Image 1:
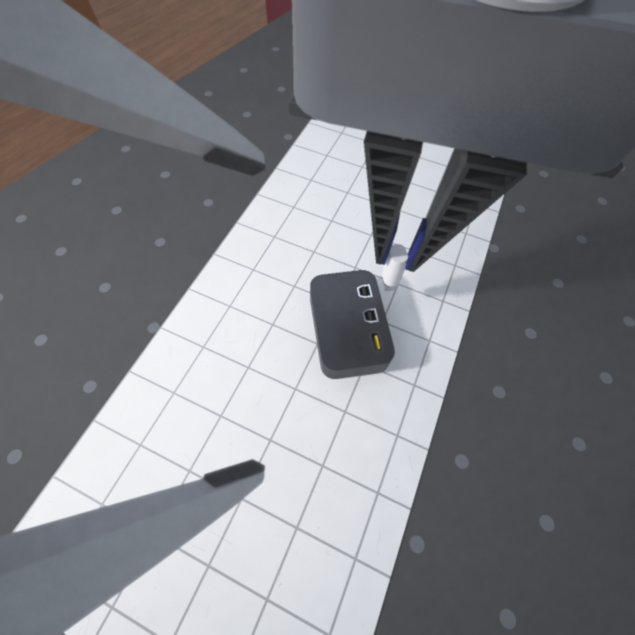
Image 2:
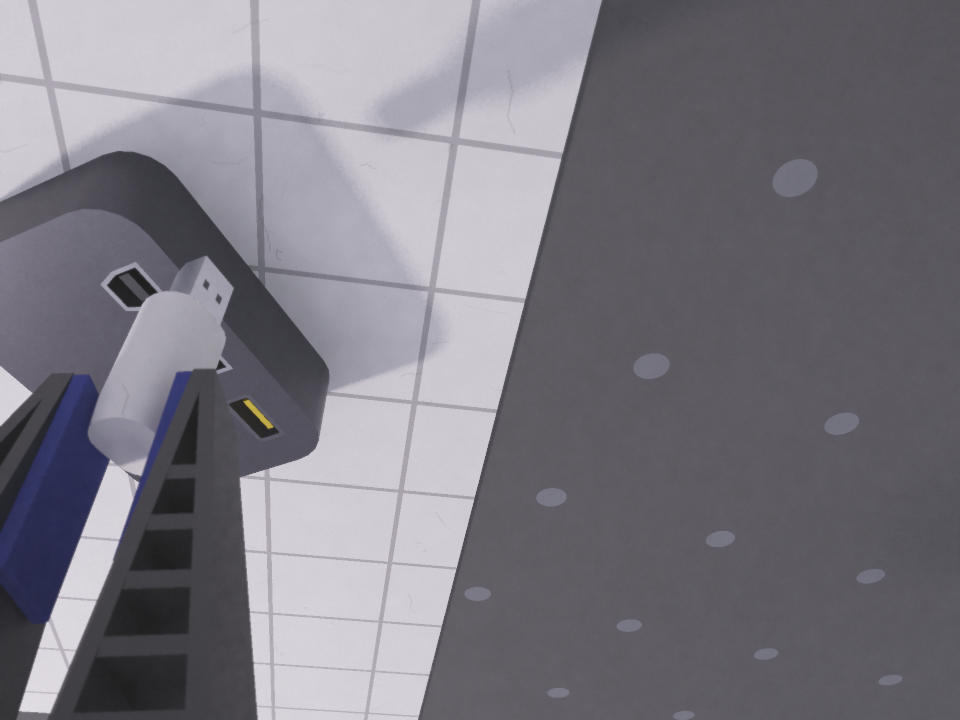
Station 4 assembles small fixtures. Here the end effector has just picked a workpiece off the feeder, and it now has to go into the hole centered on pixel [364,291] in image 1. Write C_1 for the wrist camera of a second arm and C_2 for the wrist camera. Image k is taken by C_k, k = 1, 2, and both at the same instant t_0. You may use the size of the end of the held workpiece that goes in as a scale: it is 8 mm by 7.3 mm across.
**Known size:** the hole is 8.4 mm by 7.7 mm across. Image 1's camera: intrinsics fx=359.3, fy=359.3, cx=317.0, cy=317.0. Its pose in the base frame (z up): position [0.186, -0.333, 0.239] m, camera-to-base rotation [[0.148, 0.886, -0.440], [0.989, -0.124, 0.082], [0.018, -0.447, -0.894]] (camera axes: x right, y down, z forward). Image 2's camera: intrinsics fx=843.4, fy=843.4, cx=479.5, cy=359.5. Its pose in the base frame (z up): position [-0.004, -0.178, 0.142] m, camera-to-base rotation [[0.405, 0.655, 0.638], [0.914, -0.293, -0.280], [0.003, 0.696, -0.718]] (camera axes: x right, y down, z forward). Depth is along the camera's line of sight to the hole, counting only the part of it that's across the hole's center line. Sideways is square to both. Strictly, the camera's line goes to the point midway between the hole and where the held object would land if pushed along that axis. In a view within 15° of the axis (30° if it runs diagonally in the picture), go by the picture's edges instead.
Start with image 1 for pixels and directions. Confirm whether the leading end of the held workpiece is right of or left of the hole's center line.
Right
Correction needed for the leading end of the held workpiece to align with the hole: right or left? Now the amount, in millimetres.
15.0 mm left
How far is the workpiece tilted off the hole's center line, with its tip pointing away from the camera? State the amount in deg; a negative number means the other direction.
1
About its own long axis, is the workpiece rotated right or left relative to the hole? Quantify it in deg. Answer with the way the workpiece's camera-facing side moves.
0 degrees
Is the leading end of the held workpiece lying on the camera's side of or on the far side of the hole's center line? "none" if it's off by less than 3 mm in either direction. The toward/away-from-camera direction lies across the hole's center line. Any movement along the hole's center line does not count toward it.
Far side
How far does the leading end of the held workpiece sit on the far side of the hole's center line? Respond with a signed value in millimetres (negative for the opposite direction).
7.0
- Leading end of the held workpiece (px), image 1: (388, 286)
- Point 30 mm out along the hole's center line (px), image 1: (370, 267)
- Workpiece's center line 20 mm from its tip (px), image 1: (393, 270)
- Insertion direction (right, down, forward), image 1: [-0.02, 0.45, 0.89]
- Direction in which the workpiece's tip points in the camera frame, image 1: [0.02, 0.44, 0.90]
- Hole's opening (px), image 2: (133, 289)
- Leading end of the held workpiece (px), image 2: (203, 277)
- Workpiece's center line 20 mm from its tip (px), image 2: (171, 355)
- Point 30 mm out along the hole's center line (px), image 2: (79, 408)
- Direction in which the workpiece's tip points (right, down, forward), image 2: [0.03, -0.71, 0.71]
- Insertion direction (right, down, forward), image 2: [0.00, -0.70, 0.72]
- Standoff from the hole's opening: 3.8 mm
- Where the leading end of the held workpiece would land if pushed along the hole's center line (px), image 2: (208, 264)
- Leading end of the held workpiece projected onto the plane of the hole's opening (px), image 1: (387, 289)
